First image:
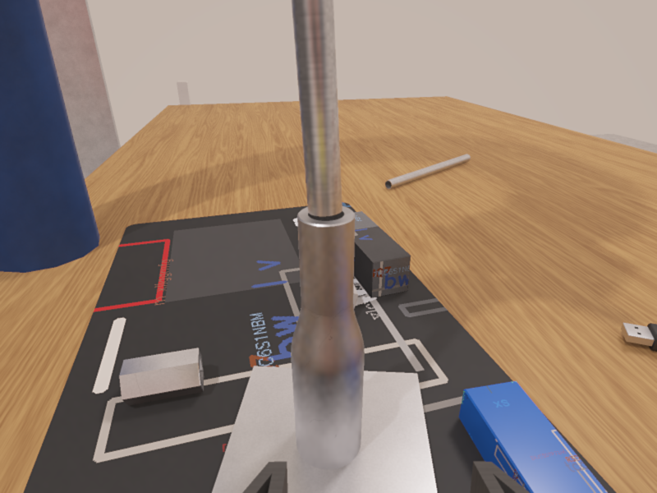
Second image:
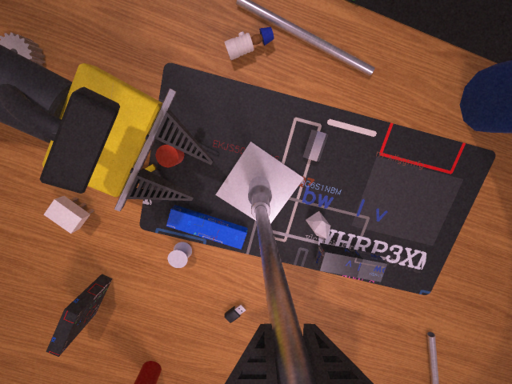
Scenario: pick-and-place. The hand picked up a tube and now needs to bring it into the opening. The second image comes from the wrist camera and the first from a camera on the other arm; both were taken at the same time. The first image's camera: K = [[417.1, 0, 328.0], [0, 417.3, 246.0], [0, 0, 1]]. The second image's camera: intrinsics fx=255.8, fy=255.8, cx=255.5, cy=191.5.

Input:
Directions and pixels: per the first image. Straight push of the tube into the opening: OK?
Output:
No. Swing the tube's tail end 3° to the right, pivoting on its leading end. Then slide it straight in.
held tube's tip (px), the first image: (325, 210)
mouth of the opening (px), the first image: (326, 213)
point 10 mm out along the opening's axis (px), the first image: (325, 181)
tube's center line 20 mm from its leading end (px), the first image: (321, 142)
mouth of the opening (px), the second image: (260, 211)
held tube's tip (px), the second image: (260, 211)
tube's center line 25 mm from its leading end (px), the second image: (262, 220)
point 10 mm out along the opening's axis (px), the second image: (261, 214)
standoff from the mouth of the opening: 1 mm
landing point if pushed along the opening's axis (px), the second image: (260, 210)
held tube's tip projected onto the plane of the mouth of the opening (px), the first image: (325, 214)

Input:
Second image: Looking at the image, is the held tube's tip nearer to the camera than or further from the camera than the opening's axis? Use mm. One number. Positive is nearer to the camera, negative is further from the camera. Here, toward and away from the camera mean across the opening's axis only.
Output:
0

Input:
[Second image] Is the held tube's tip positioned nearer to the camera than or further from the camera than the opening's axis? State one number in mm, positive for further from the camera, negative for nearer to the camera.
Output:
0
